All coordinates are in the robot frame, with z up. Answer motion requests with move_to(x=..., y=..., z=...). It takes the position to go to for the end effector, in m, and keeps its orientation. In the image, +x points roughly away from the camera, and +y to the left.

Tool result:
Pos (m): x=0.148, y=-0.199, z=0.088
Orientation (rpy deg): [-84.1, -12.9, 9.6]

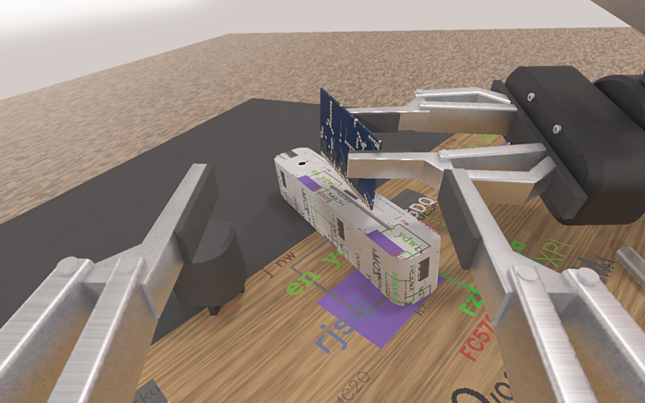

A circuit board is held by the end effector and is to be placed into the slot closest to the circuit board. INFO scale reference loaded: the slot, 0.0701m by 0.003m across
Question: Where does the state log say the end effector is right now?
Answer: x=0.148, y=-0.199, z=0.088
